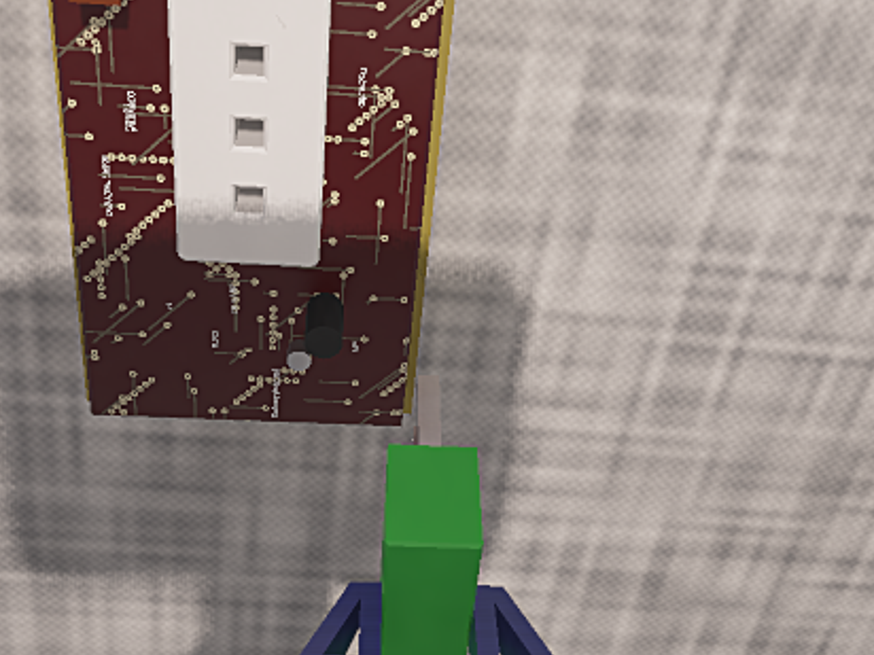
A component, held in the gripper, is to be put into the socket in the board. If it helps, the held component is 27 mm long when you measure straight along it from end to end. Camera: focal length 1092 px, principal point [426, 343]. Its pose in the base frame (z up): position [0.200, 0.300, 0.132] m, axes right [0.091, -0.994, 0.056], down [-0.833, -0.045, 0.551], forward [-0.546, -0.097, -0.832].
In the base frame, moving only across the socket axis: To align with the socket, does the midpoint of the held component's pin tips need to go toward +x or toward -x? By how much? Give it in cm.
+x, 3.2 cm
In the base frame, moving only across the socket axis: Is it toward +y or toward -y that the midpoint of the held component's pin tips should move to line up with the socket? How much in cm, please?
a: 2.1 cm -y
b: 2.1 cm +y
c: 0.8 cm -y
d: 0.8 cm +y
b
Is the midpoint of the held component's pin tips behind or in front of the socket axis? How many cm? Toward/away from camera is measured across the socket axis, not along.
behind, 3.3 cm
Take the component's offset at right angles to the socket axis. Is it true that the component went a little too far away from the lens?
Yes
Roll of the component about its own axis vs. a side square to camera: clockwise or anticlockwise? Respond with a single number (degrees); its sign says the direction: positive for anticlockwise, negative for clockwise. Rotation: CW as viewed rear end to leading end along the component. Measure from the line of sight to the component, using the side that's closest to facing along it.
-4
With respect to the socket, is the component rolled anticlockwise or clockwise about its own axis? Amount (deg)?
anticlockwise, 2°
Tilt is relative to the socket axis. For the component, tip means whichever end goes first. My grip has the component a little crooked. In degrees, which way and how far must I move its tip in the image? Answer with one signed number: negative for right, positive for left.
2°
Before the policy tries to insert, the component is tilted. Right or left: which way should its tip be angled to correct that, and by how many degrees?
Left, 2 degrees
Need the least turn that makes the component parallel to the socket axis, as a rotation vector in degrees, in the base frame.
[2, 7, 0]
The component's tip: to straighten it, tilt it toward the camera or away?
Away, by 7°.
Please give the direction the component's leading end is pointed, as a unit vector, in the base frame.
[0.12, -0.04, -0.99]
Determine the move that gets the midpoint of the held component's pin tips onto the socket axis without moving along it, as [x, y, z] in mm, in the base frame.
[32.1, 21.3, 0.0]
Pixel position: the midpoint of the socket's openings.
[248, 134]
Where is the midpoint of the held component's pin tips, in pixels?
[423, 433]
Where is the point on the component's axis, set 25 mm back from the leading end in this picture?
[425, 609]
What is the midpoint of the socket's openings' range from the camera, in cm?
12.1 cm
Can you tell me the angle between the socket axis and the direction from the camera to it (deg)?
23°
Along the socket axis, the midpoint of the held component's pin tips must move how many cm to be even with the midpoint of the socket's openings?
1.0 cm
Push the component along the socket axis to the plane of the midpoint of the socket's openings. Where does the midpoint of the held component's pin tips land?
[419, 385]
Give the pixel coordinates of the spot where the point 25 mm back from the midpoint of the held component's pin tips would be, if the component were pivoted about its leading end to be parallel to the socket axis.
[437, 590]
